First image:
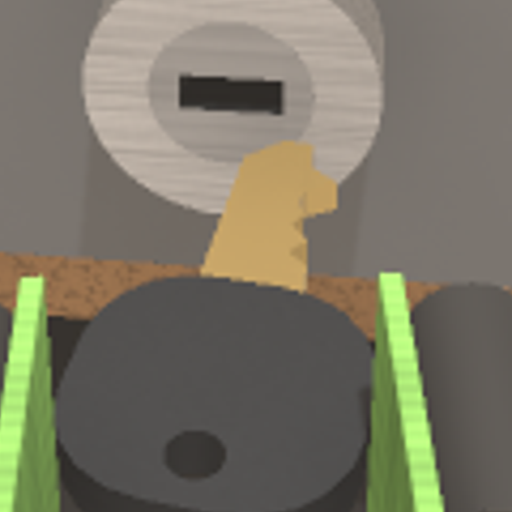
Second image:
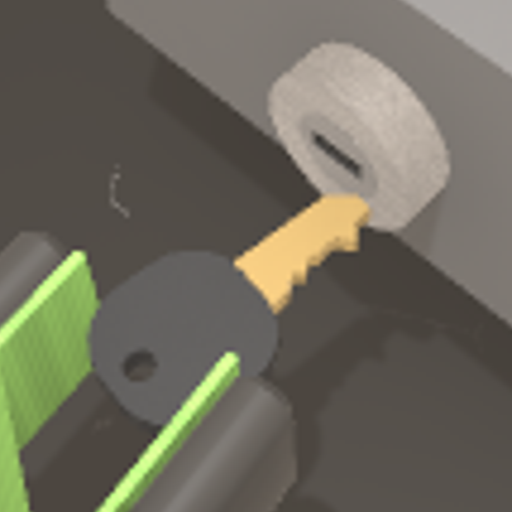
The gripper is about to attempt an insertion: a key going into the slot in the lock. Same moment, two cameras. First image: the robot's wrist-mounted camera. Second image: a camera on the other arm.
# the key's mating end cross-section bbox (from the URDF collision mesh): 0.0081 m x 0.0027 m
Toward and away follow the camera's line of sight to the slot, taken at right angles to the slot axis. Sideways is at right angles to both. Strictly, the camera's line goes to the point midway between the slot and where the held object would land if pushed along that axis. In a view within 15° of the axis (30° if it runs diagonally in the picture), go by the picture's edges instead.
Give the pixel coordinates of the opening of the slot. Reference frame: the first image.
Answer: [230, 94]

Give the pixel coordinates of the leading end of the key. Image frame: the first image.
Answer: [298, 155]

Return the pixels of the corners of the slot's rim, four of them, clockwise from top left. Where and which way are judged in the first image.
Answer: [178, 74], [283, 80], [282, 114], [179, 108]

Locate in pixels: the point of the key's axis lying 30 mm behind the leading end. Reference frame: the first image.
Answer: [212, 422]

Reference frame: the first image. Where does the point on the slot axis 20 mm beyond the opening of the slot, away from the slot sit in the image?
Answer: [202, 254]

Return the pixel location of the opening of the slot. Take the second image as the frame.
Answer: [337, 155]

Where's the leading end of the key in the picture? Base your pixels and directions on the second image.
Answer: [364, 207]

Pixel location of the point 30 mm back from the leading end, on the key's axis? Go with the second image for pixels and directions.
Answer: [173, 349]

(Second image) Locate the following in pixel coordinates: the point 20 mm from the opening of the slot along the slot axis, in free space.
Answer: [226, 258]

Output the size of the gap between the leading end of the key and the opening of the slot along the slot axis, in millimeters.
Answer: 1.2 mm

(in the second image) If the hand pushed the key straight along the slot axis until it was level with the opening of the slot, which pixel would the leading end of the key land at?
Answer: [370, 201]

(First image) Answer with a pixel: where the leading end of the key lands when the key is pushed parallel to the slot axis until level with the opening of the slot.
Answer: [299, 147]

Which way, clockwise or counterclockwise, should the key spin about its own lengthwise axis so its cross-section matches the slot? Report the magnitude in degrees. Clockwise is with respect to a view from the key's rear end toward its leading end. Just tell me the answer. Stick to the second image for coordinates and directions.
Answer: 0°

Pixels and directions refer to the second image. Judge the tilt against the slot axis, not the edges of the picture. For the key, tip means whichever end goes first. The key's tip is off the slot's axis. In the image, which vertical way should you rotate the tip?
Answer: Up

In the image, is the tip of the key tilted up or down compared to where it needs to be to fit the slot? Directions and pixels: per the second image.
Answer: down

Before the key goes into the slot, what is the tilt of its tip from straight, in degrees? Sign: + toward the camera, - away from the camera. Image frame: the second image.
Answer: +3°

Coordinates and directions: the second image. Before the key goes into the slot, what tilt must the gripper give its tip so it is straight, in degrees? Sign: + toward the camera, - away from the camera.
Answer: -3°
